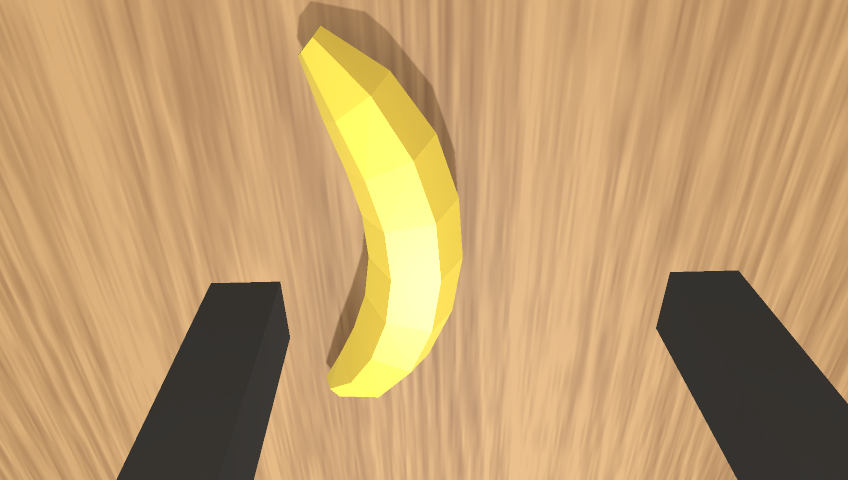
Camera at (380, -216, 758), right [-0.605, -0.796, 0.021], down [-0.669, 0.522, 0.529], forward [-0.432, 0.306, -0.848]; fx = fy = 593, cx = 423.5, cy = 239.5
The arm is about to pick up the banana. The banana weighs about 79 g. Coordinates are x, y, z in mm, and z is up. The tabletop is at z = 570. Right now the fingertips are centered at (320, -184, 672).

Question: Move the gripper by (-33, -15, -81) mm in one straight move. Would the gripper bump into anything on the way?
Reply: Yes.
